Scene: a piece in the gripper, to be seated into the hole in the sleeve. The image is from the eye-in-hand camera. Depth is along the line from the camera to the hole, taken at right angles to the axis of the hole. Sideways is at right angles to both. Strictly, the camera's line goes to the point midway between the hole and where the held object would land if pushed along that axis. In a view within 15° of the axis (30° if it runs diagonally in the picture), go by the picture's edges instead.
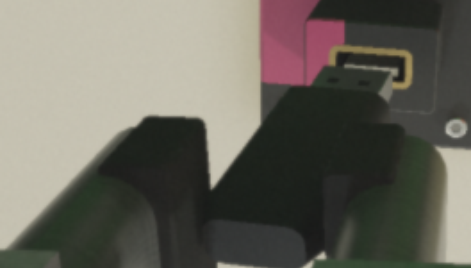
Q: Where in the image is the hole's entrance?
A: [370, 67]

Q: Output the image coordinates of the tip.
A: [358, 78]

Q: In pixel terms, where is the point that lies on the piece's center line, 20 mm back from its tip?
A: [322, 135]

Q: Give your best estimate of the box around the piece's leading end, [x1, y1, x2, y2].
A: [323, 63, 392, 93]

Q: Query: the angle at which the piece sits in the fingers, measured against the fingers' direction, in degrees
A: 12

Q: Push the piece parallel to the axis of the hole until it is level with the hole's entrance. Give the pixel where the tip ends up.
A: [364, 64]

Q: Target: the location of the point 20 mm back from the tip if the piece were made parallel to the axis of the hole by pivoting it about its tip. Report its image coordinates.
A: [341, 120]

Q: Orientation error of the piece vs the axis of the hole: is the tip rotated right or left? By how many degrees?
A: 5 degrees right

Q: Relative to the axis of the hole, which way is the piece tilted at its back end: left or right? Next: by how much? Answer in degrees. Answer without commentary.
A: 5 degrees left

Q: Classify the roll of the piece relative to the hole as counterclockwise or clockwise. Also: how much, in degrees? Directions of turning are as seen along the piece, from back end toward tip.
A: 3 degrees counterclockwise

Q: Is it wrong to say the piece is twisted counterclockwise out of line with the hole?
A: No

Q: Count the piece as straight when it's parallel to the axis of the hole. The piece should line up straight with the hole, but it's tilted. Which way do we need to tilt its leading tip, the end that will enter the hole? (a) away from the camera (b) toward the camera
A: a

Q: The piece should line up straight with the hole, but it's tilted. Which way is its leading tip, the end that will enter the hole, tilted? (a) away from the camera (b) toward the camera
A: b

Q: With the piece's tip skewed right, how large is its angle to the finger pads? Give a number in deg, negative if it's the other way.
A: 9

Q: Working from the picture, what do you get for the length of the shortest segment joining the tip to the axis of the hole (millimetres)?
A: 1.2
